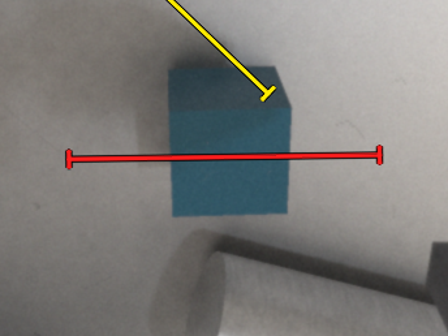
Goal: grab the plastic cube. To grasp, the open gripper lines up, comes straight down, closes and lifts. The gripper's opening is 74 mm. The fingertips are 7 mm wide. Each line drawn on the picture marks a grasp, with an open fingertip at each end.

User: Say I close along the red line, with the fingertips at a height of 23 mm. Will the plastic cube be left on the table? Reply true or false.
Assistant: false
